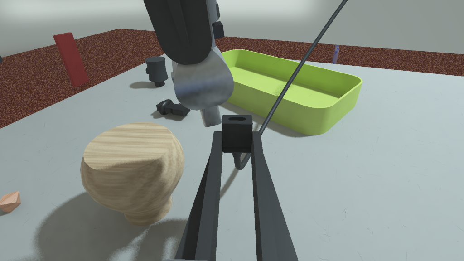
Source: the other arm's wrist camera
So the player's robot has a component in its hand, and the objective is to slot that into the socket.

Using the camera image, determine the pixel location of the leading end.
(213, 124)
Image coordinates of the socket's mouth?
(237, 118)
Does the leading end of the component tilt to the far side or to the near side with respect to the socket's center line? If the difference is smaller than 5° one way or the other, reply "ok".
Far side
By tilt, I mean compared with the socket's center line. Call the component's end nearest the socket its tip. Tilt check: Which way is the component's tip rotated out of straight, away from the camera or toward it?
The tip is rotated 9° away from the camera.
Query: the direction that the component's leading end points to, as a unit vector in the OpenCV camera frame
[0.13, 0.74, 0.66]
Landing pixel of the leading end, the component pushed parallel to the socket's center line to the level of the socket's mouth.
(213, 126)
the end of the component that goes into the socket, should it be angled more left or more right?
left
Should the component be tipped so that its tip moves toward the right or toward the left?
Its tip should move toward the left.
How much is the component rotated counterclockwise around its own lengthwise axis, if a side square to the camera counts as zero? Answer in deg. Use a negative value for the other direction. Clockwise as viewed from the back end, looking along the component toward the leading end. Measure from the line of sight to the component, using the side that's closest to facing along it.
1
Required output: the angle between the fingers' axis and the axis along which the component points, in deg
0
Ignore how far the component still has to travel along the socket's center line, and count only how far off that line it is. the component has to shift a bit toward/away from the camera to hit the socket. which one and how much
away, 9 mm
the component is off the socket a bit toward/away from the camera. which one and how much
toward, 9 mm
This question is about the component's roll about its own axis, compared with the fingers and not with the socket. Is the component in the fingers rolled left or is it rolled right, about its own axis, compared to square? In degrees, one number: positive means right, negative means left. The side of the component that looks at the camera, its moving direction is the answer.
14
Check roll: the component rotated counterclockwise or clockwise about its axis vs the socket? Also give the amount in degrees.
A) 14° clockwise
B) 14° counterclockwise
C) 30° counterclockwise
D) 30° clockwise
B
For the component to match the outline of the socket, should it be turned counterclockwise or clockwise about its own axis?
Clockwise
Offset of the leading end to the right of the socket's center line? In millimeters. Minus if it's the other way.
-15
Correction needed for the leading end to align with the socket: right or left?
Right
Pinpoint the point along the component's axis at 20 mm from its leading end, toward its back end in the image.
(206, 96)
